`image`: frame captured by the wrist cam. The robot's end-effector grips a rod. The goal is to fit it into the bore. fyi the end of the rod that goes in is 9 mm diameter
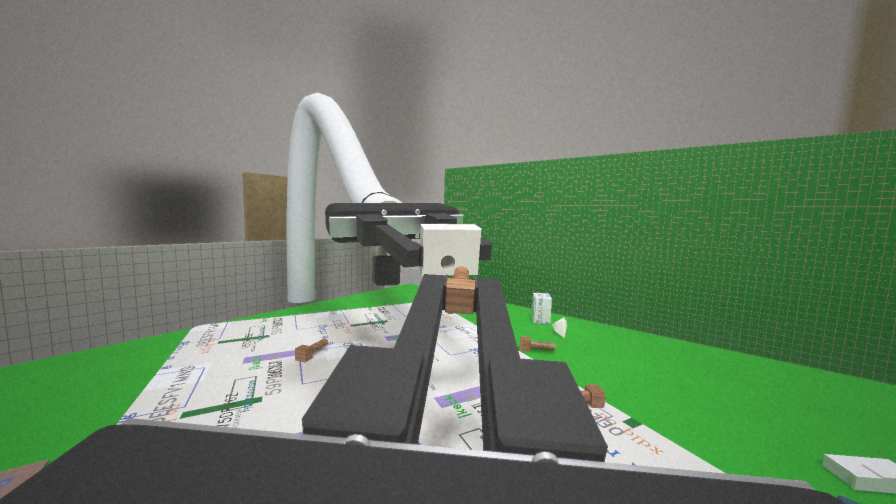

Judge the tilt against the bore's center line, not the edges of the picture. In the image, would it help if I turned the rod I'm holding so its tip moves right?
No

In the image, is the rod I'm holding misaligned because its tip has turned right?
Yes

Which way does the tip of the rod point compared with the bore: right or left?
Right

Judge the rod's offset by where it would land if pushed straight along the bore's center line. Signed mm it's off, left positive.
-3.8 mm
